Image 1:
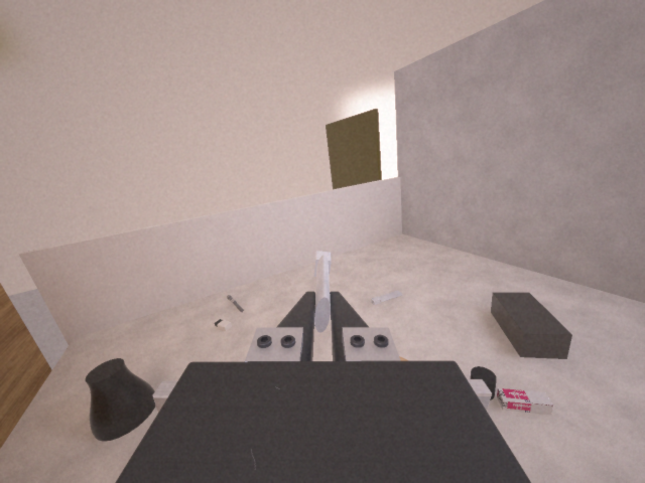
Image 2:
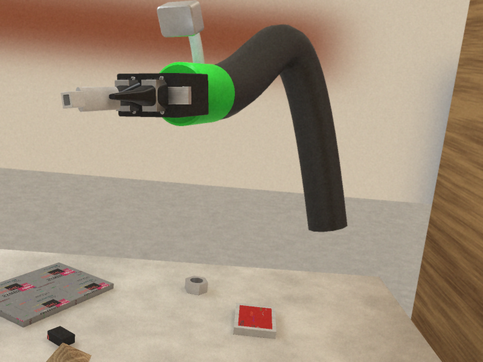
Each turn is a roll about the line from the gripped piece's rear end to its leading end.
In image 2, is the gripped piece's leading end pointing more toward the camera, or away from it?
Toward

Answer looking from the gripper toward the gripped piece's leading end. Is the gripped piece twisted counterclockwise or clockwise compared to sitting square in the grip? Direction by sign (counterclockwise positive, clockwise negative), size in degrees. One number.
-6.8

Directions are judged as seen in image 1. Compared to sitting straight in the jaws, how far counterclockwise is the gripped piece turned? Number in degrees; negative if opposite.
-6.8

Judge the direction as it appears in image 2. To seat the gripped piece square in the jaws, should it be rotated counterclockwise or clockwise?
Clockwise
